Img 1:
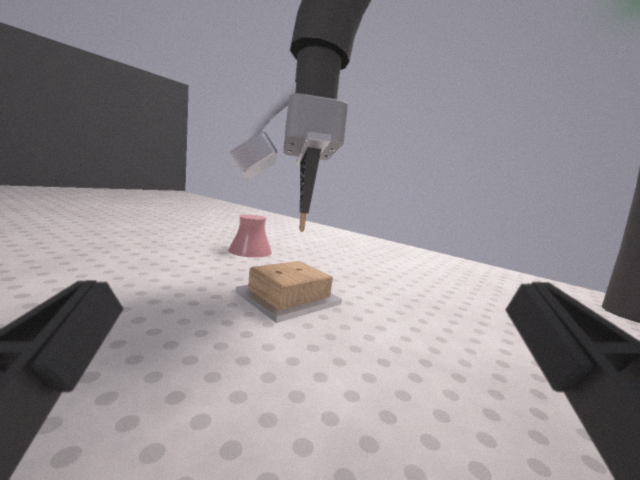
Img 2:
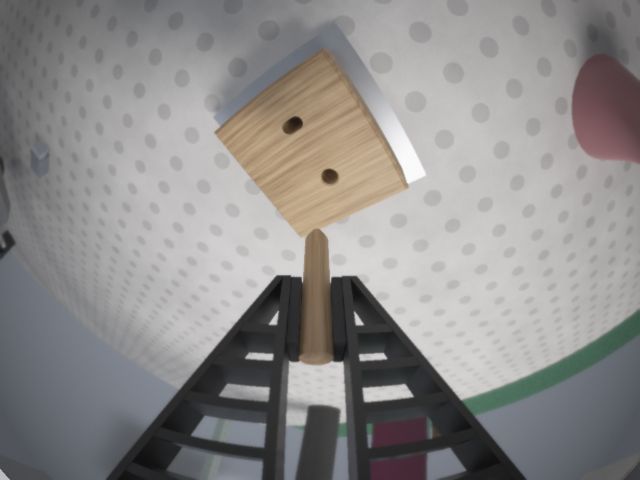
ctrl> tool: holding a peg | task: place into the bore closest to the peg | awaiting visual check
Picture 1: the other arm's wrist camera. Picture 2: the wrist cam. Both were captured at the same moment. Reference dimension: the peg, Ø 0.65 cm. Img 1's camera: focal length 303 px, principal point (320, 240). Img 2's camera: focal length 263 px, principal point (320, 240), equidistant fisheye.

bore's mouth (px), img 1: (299, 269)
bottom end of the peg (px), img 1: (301, 232)
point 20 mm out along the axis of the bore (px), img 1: (301, 252)
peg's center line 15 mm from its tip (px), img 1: (303, 218)
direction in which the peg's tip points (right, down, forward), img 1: [-0.10, 0.99, 0.07]
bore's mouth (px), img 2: (329, 177)
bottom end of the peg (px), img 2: (316, 232)
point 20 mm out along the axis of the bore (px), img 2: (323, 200)
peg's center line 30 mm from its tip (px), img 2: (316, 320)
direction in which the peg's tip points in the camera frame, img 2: [-0.01, -0.63, 0.78]
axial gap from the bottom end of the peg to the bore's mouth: 42.1 mm
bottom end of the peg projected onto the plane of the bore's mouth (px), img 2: (331, 173)
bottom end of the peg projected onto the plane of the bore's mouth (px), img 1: (297, 268)
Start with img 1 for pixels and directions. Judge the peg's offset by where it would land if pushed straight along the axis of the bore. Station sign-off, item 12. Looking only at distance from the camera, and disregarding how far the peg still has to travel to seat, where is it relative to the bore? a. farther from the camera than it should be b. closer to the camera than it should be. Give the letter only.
a
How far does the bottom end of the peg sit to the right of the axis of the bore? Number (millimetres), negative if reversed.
-1.9
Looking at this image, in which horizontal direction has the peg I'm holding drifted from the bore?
To the left.
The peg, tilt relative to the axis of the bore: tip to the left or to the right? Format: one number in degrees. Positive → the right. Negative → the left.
1
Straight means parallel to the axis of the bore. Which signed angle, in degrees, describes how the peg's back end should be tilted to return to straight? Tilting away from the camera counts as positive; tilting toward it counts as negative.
-8°
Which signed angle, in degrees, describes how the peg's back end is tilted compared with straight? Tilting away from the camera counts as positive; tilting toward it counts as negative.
+8°
